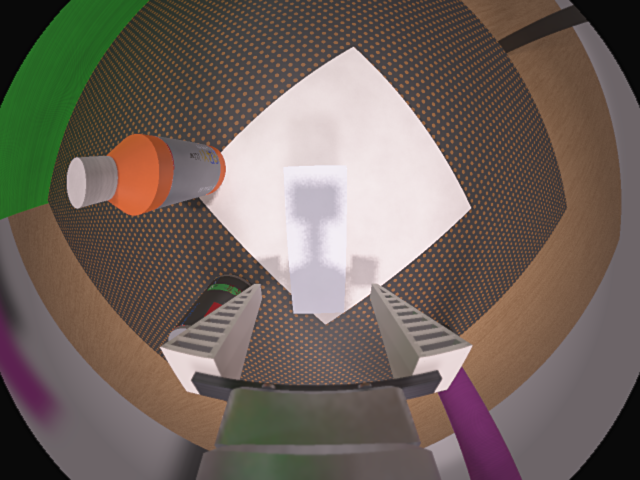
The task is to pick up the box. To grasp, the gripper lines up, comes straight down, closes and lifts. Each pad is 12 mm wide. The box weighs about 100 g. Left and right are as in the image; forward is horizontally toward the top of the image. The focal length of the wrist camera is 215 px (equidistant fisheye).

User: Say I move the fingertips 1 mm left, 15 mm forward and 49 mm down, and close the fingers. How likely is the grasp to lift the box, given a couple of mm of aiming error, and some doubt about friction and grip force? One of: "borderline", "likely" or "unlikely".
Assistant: borderline
